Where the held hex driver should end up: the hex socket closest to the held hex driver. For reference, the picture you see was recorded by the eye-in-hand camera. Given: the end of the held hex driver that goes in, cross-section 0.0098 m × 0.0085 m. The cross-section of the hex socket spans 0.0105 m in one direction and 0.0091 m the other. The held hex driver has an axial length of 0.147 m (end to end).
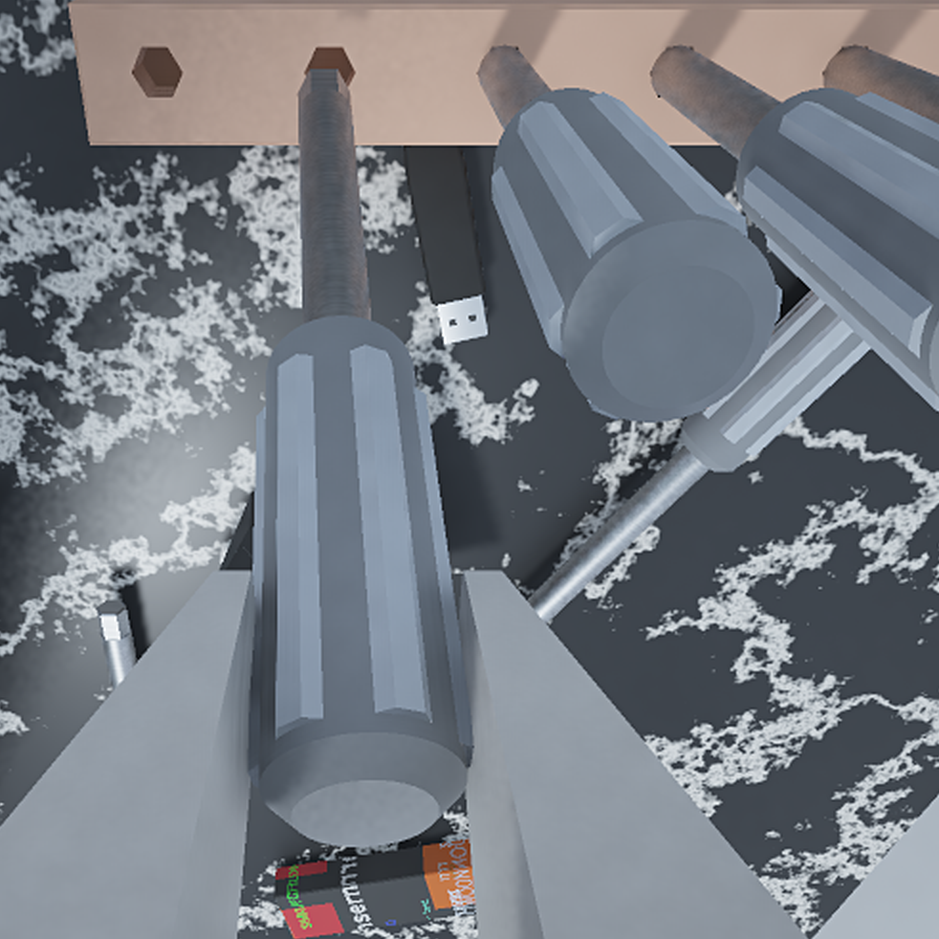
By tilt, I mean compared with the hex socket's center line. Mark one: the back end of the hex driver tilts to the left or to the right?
right
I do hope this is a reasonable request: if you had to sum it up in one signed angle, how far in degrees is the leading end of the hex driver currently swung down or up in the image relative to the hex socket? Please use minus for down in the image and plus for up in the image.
+14°
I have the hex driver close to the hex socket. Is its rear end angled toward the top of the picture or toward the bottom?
Bottom
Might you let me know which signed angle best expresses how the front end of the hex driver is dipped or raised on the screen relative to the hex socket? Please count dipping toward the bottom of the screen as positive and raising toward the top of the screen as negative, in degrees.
-14°
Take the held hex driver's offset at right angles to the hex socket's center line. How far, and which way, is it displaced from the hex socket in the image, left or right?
1 mm left
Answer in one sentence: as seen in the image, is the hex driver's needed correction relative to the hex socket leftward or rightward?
Its needed correction is rightward.
